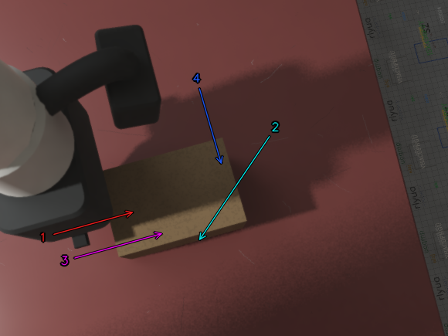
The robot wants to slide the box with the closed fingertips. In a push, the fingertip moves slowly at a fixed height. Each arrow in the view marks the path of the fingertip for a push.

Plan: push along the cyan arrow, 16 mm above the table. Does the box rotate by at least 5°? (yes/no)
yes
